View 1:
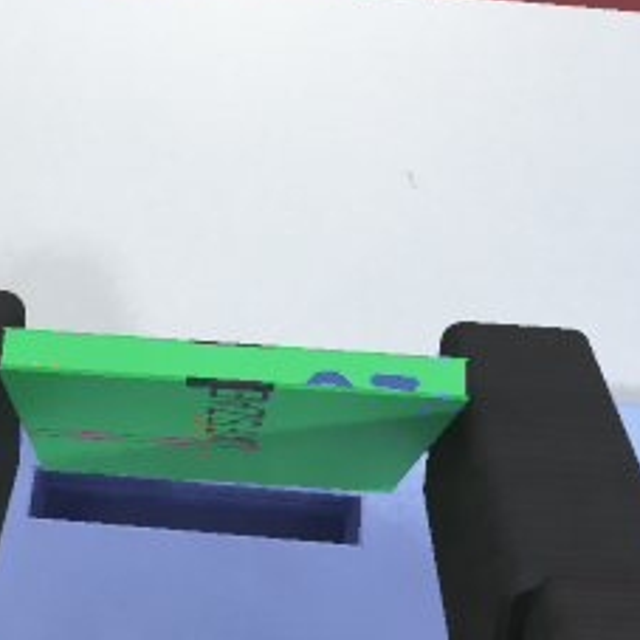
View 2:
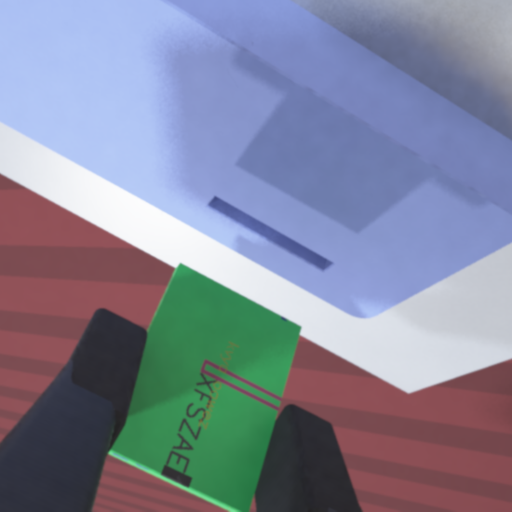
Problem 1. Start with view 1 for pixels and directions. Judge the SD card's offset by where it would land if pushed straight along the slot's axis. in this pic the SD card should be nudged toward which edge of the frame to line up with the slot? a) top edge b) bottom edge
b
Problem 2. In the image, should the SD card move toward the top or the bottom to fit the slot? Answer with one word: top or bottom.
bottom
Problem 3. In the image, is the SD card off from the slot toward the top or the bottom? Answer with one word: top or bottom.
top
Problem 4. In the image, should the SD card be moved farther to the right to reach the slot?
No
